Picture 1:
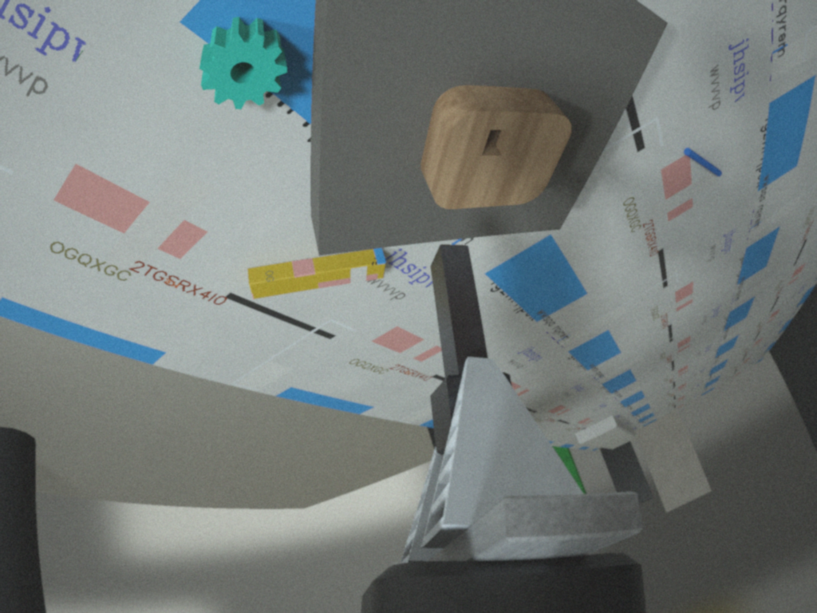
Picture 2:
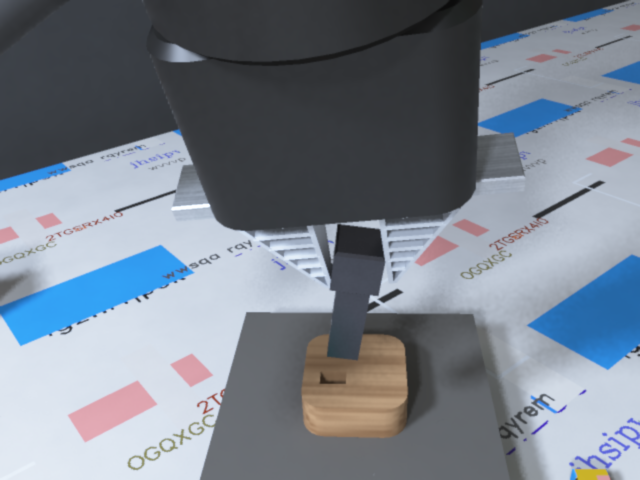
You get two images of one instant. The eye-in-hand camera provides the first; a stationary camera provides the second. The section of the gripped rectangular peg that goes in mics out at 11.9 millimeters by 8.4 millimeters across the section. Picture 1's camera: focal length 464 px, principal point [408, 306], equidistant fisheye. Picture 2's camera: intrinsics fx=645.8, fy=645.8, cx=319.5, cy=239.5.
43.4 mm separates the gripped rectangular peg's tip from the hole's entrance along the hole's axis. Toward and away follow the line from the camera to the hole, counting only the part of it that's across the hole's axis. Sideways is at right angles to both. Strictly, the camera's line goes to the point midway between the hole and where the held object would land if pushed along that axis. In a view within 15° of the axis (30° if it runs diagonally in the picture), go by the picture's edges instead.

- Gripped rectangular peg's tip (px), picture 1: [448, 254]
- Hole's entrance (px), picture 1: [496, 142]
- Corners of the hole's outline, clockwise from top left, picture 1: [490, 129], [511, 129], [502, 155], [481, 155]
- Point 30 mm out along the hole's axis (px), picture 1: [531, 199]
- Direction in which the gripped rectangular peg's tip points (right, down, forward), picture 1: [-0.10, -0.90, 0.42]
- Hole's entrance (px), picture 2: [333, 377]
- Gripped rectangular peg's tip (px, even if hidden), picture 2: [342, 351]
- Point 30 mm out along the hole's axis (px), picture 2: [330, 326]
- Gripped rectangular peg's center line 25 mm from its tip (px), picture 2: [350, 306]
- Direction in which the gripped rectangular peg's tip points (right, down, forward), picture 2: [-0.09, 0.77, 0.64]
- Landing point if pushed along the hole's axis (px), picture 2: [345, 431]
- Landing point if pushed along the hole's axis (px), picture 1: [408, 160]
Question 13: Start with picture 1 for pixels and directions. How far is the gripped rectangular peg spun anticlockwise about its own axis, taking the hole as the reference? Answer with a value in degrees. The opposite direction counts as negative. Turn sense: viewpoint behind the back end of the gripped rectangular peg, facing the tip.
0
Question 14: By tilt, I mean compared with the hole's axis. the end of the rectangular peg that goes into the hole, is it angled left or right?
right
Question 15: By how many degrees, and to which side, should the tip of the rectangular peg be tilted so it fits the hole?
12° to the left
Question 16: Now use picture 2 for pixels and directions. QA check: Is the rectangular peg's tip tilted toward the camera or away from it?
The tip is tilted 9° away from the camera.
